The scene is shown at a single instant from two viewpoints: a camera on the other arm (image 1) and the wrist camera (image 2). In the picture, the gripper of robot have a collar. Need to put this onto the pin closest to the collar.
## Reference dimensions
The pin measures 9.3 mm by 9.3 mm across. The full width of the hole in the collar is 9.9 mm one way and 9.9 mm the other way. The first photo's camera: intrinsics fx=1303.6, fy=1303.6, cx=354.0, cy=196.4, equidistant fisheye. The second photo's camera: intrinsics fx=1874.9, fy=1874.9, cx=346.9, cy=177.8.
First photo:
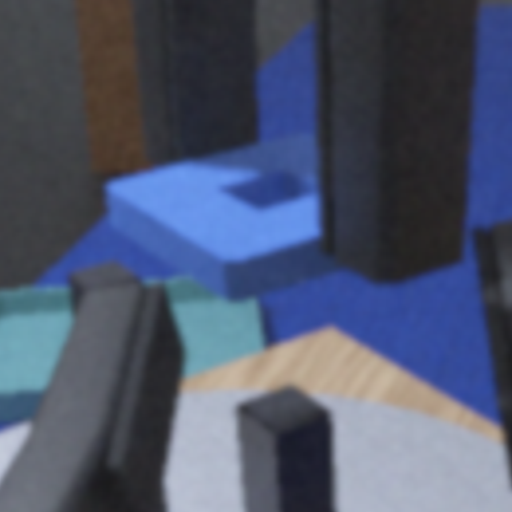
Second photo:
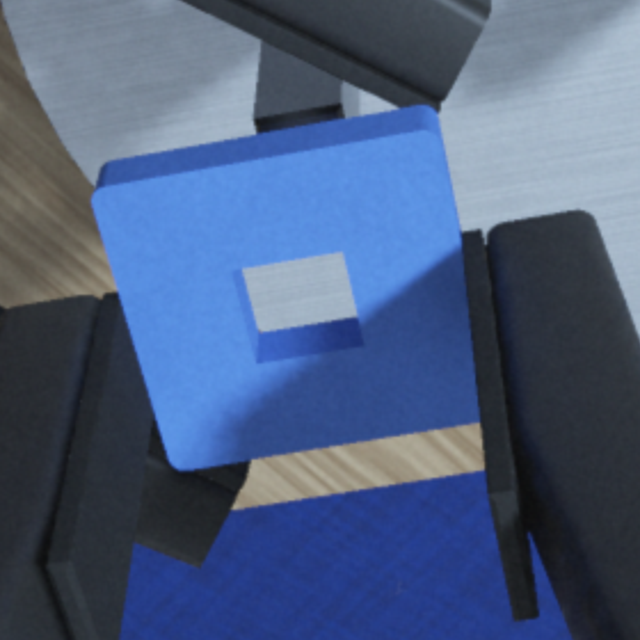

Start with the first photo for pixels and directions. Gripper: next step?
It's lined up and straight, so slide it straight on.
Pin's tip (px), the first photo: (283, 404)
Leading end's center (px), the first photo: (273, 229)
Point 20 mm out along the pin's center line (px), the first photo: (274, 263)
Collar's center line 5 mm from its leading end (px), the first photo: (271, 191)
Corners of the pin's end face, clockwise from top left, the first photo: (240, 401), (291, 382), (326, 406), (274, 426)
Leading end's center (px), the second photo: (300, 278)
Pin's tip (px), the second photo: (306, 153)
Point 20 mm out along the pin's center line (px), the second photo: (301, 251)
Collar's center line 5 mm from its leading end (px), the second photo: (298, 307)
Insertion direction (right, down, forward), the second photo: [0.00, -0.47, 0.88]
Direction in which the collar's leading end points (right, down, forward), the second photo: [0.00, -0.47, 0.88]
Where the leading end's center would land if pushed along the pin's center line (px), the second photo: (306, 155)
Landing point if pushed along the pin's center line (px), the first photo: (284, 403)
